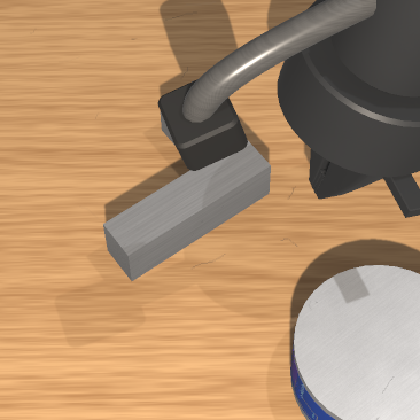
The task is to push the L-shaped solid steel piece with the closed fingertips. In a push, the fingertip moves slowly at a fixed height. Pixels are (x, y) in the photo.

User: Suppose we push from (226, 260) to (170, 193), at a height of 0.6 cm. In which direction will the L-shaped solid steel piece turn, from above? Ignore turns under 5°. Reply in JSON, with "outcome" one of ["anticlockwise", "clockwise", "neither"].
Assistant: {"outcome": "clockwise"}
